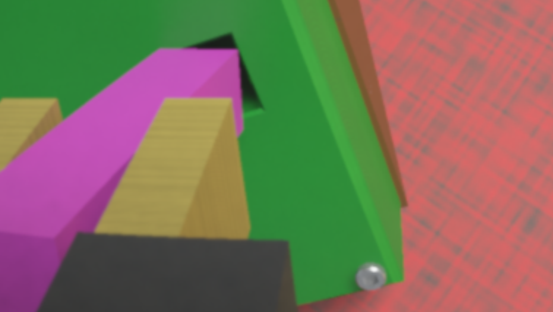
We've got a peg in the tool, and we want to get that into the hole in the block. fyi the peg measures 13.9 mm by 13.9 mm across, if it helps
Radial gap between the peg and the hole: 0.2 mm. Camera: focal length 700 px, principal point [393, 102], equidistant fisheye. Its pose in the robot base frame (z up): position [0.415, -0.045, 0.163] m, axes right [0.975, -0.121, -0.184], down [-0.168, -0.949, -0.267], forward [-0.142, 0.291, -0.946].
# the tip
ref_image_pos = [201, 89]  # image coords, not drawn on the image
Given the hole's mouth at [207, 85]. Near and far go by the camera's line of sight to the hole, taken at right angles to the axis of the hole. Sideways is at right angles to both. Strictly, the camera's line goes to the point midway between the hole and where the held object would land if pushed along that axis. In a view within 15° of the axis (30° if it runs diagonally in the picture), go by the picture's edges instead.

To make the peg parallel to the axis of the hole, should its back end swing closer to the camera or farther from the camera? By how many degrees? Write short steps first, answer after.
If it were straight, the peg would be seen about 29° from end-on
It's seen about 27° from end-on
Its back end leans 29 - 27 = 2° closer to the camera, so its tip points farther from the camera
Answer: 2° farther
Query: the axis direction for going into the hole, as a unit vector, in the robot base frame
[-0.07, 0.69, -0.72]
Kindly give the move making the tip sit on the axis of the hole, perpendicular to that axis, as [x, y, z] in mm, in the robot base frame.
[0.7, -0.2, -0.2]
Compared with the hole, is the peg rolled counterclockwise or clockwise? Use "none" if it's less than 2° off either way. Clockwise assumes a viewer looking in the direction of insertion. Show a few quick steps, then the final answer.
Across its tip, its midline runs from [197, 49] to [204, 127]
Matched to the hole, that would run from [186, 51] to [215, 126]
So it's rolled about 17° clockwise
Answer: Clockwise
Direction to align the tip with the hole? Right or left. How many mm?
0.7 mm right
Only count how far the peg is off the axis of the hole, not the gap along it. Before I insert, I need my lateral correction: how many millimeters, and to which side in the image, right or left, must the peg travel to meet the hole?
0.7 mm, right
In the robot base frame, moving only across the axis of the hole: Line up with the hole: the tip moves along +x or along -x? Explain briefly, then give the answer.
Move right ≈ 0.7 mm, along [0.73, -0.46, -0.51]
Move farther from the camera ≈ -0.3 mm, along [-0.68, -0.56, -0.47]
x: 0.7 × 0.73 + -0.3 × -0.68 = 0.7 mm
Answer: +x
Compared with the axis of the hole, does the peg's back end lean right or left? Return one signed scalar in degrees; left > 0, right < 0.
+8
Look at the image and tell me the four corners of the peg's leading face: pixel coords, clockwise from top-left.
[159, 49], [237, 49], [243, 129], [167, 126]
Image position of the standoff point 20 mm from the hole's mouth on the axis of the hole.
[179, 144]
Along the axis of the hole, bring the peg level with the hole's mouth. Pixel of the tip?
[203, 85]
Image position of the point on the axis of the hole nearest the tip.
[205, 89]
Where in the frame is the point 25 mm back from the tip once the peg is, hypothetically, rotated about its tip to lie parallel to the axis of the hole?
[162, 167]
